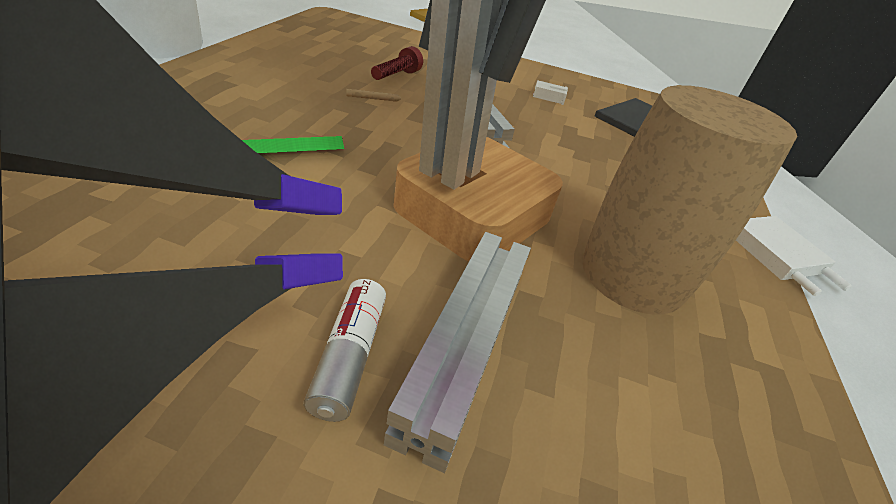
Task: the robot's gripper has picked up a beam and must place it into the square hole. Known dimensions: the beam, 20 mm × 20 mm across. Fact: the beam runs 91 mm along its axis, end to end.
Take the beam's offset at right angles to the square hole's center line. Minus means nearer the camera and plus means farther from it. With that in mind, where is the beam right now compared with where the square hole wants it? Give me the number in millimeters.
-12.9 mm
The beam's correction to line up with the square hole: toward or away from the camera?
Away
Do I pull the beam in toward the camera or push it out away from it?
Push it out away from the camera, 12.9 mm.
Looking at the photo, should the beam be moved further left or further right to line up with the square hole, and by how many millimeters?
Further right, 3.8 mm
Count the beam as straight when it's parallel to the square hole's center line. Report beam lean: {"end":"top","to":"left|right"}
{"end":"top","to":"left"}
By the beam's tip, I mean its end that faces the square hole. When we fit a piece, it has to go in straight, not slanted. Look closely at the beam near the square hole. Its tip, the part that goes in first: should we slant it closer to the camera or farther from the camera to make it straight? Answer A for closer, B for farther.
A
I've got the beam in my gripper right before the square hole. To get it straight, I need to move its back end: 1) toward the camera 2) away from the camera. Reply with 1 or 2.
2
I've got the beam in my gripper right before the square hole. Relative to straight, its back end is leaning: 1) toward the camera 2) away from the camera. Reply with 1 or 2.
1
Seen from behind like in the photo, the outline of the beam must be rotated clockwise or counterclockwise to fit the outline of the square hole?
clockwise
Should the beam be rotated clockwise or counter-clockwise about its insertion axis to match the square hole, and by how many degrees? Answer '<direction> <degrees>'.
clockwise 4
